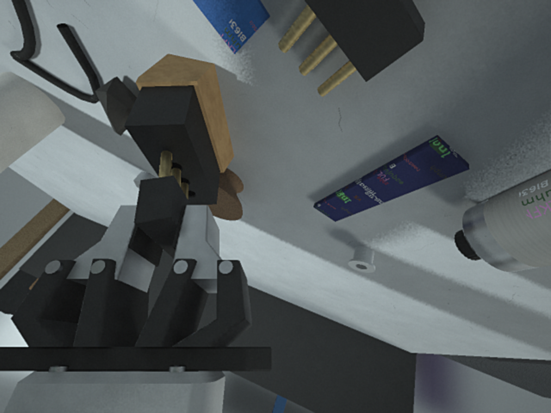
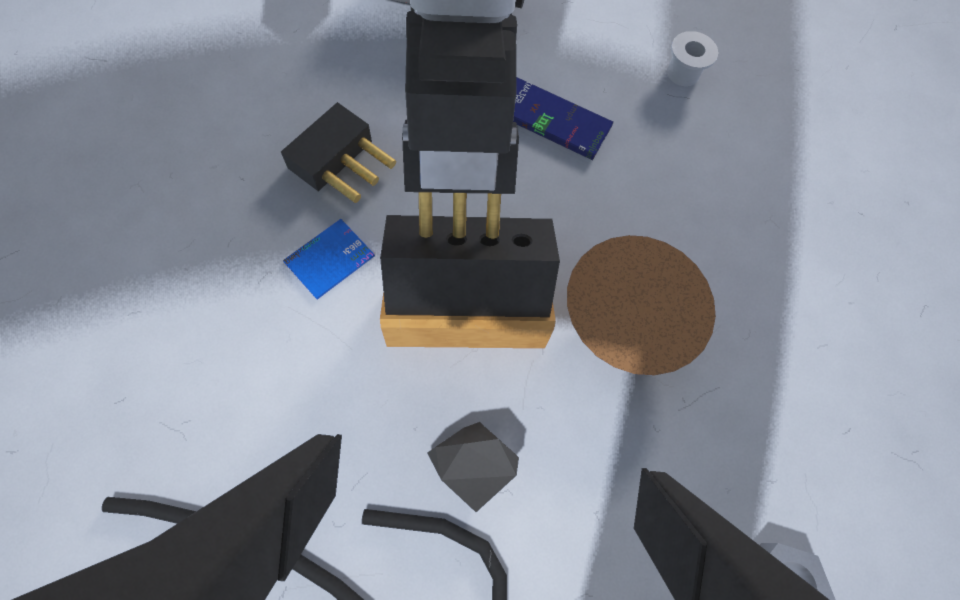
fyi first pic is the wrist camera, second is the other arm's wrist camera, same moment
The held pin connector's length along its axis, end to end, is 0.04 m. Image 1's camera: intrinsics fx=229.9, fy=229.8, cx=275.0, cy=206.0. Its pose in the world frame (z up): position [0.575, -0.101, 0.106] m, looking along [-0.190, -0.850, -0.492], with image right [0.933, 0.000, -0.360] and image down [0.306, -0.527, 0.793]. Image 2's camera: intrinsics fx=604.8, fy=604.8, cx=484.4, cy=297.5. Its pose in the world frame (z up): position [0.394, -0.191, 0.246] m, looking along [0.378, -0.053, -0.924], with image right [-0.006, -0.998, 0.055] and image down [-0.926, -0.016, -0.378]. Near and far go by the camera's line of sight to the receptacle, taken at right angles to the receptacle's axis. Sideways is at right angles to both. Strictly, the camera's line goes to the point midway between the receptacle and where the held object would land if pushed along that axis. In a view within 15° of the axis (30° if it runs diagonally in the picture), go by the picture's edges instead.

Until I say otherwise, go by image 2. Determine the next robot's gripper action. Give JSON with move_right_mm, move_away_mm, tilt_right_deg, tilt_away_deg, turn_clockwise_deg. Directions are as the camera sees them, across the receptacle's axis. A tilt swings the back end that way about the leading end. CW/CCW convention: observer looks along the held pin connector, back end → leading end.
{"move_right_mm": 11.0, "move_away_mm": 0.0, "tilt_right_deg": 1, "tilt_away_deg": -8, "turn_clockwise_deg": 0}
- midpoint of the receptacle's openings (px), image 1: [182, 181]
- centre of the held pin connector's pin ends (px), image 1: [176, 171]
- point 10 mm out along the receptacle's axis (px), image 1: [179, 196]
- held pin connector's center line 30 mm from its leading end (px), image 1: [173, 221]
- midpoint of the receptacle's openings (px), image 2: [489, 239]
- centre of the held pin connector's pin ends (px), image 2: [459, 234]
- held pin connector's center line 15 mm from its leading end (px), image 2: [459, 197]
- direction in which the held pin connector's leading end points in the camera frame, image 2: [-0.04, 0.81, 0.59]
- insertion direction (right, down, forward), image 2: [-0.05, 0.72, 0.69]
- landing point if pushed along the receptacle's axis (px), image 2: [459, 238]
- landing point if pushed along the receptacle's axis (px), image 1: [176, 168]
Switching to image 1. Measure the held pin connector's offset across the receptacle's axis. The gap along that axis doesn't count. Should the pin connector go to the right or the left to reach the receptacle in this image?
The right
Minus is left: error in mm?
-4.4 mm
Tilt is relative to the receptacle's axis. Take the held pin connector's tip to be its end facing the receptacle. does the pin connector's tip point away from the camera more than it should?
yes
